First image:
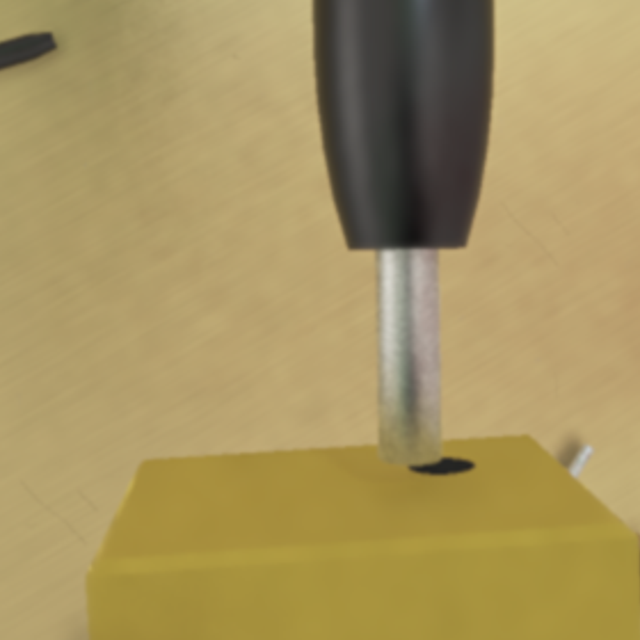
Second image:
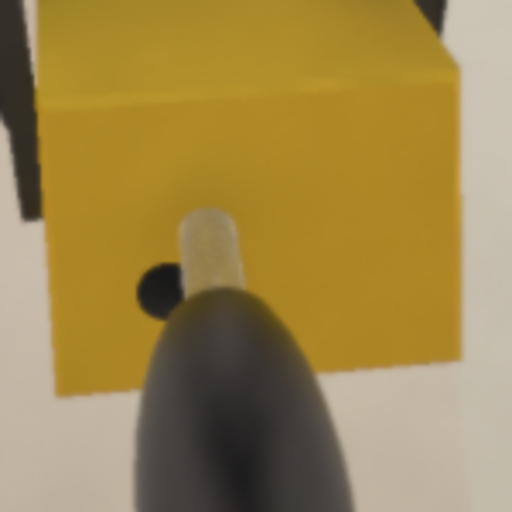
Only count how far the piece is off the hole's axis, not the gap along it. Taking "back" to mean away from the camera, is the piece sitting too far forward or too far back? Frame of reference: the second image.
too far forward

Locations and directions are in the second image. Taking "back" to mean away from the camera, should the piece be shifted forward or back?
back

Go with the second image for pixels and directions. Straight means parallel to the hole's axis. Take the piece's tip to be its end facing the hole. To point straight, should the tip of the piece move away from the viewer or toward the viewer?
away

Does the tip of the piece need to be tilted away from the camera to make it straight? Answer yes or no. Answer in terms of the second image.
yes

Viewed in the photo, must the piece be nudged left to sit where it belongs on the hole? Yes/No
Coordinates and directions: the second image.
Yes

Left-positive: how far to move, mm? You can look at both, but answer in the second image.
3.4 mm

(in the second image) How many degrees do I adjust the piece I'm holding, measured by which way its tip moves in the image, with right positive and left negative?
-2.5°
